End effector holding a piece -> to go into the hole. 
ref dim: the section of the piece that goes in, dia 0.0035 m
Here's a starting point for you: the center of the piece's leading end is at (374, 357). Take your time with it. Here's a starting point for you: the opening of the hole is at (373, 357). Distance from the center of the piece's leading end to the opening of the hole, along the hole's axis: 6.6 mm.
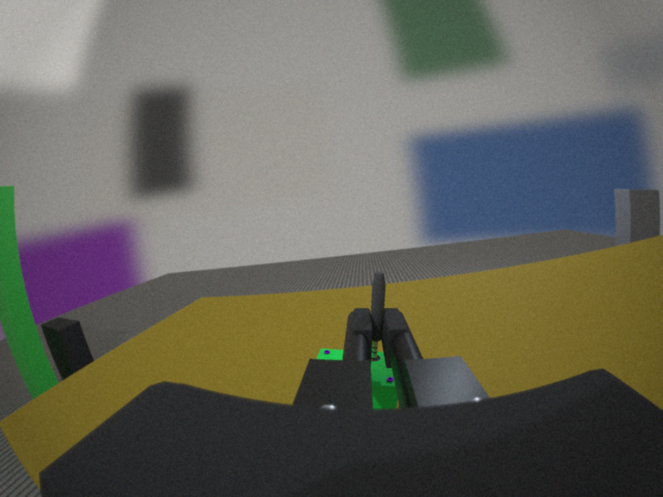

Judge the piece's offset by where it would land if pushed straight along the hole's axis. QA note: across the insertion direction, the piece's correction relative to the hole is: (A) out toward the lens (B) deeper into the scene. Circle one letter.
B
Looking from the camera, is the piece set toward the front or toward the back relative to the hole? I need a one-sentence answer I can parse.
It is set toward the front.
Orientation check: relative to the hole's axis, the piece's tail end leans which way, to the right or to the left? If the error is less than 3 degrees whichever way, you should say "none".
none
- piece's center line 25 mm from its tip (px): (376, 322)
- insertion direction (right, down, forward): [0.02, 0.99, 0.15]
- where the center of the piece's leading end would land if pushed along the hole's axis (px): (373, 365)
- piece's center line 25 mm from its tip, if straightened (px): (375, 322)
